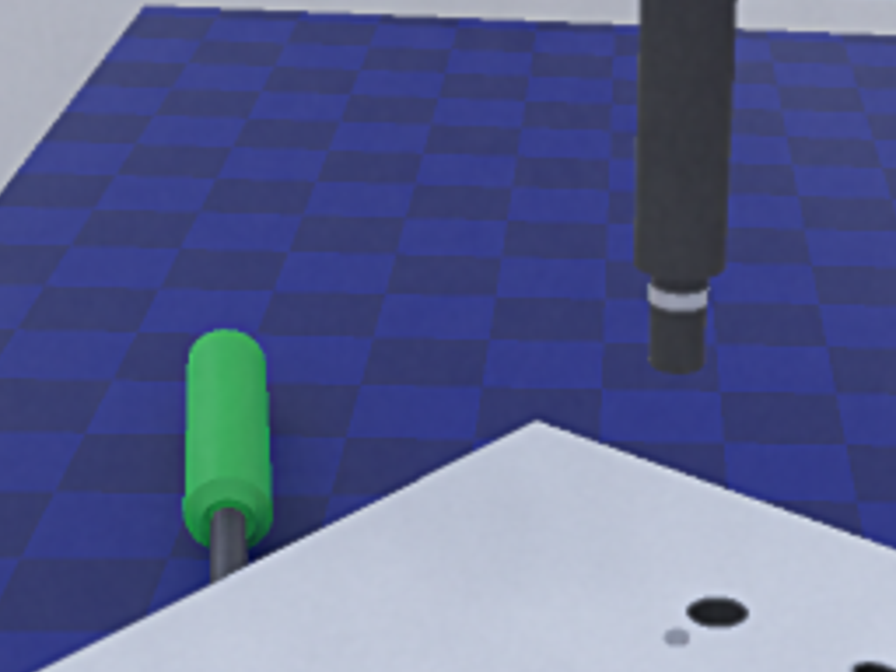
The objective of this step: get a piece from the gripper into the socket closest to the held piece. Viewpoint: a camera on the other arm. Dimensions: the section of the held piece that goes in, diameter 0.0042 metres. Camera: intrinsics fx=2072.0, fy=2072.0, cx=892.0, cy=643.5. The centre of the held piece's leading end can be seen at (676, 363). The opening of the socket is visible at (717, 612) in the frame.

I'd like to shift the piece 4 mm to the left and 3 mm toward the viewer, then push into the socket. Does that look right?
Not yet. That move goes the wrong way. Shift the piece 4 mm to the right and 3 mm toward the viewer. Then slide it straight in.

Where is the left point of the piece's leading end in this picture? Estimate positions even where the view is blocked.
(648, 362)

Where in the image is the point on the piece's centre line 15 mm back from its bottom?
(682, 168)

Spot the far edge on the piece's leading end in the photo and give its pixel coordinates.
(676, 352)

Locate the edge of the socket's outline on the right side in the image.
(746, 612)

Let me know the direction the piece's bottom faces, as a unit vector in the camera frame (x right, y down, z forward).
[-0.08, 0.86, 0.50]

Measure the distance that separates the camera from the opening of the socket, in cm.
16.4 cm

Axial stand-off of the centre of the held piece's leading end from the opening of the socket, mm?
20 mm

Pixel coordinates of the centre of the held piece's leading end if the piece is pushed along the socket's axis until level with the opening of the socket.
(673, 592)
